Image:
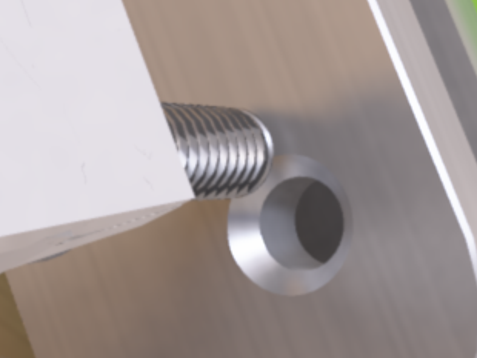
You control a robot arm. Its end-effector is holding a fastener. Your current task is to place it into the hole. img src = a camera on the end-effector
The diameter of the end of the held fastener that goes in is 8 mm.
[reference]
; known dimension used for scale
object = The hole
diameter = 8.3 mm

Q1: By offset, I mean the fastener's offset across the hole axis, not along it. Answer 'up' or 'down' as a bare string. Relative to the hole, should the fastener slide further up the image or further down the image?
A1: down
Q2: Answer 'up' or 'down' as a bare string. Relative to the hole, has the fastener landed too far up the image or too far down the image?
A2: up
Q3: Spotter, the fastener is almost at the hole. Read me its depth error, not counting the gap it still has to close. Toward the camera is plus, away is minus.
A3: -4.3 mm
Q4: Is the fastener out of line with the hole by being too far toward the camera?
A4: No
